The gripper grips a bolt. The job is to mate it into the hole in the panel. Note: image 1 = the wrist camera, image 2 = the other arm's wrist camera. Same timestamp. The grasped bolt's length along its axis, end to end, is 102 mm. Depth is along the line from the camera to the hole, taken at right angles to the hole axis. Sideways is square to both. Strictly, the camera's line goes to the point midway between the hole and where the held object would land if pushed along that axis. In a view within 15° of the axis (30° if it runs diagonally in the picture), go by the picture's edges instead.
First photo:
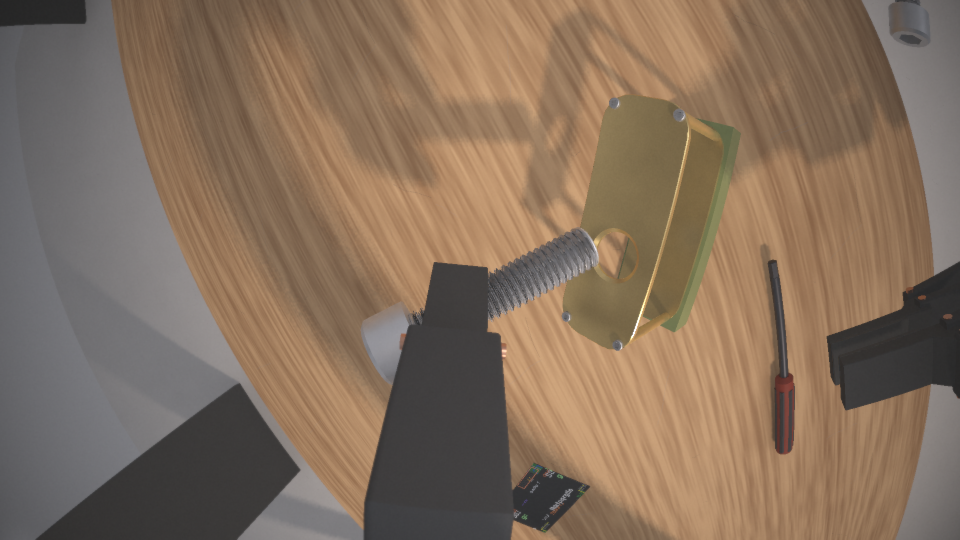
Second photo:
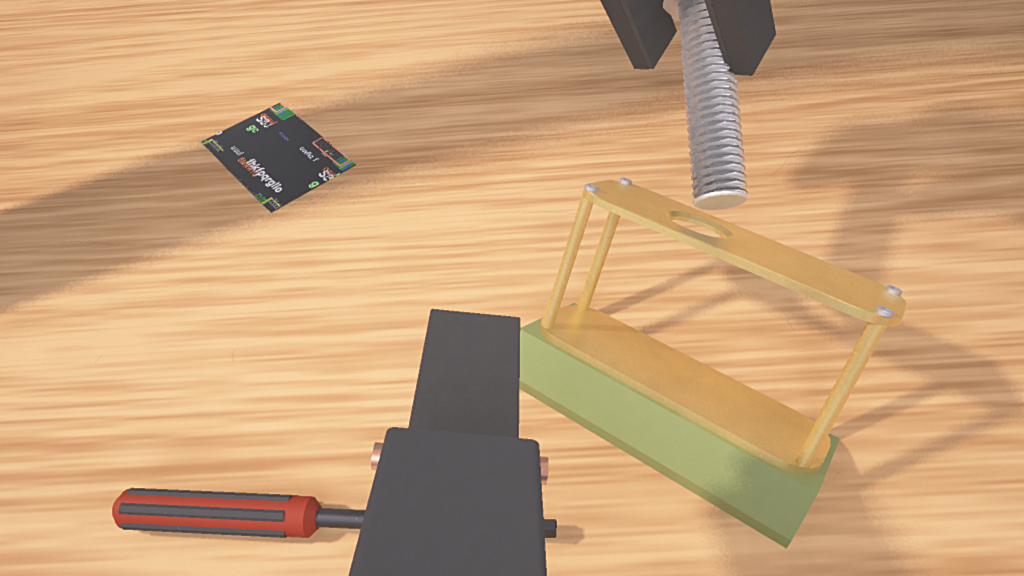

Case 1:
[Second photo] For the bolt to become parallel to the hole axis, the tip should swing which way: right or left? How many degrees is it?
Left, 25 deg
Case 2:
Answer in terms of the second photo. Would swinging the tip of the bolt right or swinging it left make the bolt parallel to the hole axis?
Left
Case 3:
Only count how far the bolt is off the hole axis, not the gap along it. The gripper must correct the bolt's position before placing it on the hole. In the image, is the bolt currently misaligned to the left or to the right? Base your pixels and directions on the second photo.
To the right
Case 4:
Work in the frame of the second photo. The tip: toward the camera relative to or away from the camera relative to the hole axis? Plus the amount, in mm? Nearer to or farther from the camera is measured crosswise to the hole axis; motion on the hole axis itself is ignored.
Away, 9.6 mm
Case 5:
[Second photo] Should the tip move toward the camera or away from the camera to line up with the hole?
Toward
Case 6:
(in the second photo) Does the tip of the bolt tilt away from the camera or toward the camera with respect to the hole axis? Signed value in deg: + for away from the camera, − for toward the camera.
-30
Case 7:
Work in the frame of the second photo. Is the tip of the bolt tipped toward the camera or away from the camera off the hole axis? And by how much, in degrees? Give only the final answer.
Toward, 30 deg
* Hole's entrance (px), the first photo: (614, 256)
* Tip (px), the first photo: (587, 246)
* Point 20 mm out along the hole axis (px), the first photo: (590, 261)
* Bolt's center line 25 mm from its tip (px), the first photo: (538, 271)
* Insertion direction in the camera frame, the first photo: [0.74, -0.13, 0.65]
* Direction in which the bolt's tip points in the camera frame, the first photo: [0.89, -0.45, 0.11]
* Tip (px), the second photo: (720, 202)
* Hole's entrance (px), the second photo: (699, 224)
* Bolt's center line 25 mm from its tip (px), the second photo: (715, 138)
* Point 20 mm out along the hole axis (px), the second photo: (720, 171)
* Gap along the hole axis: 7.9 mm
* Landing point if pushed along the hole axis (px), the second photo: (712, 222)
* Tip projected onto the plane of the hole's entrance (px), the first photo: (596, 244)
